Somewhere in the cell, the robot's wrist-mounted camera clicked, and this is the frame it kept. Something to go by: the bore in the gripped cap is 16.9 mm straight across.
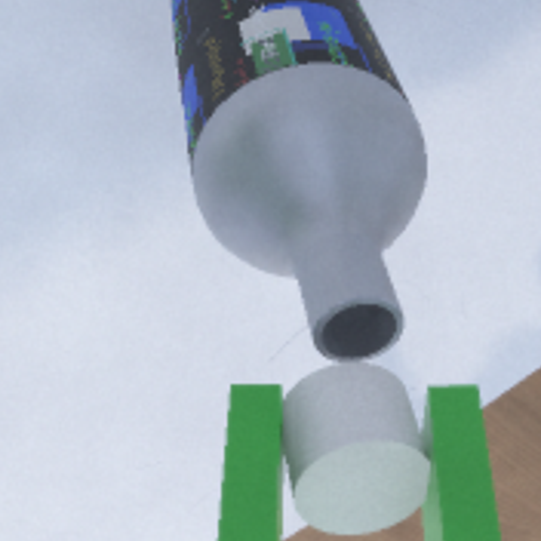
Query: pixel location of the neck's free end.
x=359, y=332
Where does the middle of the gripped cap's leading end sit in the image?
x=343, y=410
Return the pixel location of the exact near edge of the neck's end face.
x=350, y=300
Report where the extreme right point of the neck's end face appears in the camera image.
x=404, y=319
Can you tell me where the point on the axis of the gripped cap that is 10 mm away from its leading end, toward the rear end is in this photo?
x=354, y=453
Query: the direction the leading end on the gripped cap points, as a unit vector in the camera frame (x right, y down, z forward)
[-0.16, -0.55, 0.82]
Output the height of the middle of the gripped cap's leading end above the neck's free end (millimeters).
7.6
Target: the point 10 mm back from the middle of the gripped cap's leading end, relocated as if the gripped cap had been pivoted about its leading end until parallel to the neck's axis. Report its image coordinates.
x=356, y=457
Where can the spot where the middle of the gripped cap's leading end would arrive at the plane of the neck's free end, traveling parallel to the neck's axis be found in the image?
x=334, y=376
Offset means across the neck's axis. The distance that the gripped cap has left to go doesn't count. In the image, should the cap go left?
No
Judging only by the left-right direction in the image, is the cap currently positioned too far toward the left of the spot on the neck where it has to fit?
Yes
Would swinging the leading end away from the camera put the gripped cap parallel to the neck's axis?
No
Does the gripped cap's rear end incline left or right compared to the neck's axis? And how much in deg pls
0 degrees
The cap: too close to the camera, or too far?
Too far
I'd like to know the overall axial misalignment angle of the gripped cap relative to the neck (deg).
6
